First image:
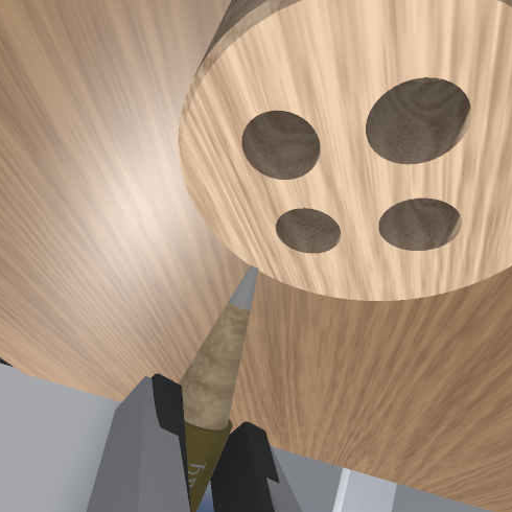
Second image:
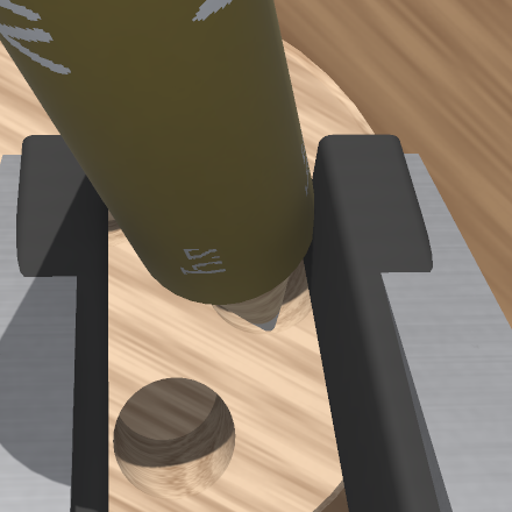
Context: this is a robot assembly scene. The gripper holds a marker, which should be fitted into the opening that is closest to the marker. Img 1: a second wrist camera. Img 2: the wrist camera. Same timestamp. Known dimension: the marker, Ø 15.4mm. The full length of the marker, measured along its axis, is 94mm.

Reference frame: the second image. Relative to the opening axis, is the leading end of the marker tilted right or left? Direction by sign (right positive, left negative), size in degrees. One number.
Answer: 14
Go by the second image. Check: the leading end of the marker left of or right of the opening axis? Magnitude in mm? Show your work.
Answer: Leading end at [268, 324], opening at [264, 273]
Gap along the axis ≈ 26.8 mm
Pushed straight in, it lands at [236, 274]
Its miss has a component of 27.4 px left
Scale that way ≈ 7.58 px/mm
Offset = 27.4 / 7.58 = 3.6 mm
Answer: Left, 3.6 mm
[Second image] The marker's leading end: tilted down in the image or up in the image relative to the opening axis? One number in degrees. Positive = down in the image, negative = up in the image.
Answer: 30
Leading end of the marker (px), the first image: [254, 266]
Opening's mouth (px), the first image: [280, 148]
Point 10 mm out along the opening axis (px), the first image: [266, 185]
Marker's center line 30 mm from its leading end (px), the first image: [199, 408]
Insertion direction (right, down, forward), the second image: [-0.09, -0.01, 1.00]
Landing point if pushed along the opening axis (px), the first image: [292, 159]
